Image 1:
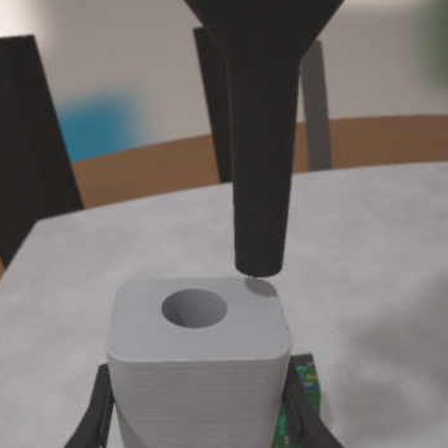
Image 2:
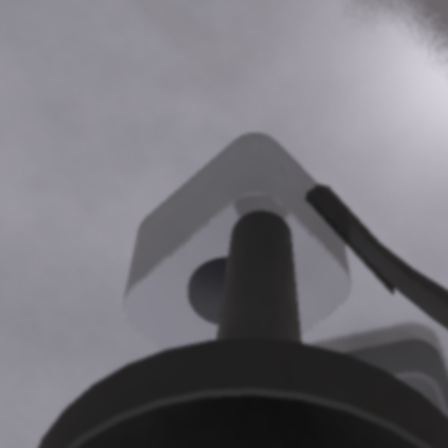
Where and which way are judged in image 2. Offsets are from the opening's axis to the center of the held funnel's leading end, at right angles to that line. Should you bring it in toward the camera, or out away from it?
Out away from it
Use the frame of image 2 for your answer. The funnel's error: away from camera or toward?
Toward the camera.
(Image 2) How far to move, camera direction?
15 mm away from the camera.
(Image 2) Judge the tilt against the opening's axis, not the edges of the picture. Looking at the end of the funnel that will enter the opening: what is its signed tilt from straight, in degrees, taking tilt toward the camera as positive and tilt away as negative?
2°
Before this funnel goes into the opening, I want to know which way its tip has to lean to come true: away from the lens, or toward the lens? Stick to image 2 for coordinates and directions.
Away from the lens
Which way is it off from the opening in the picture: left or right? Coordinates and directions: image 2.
Right
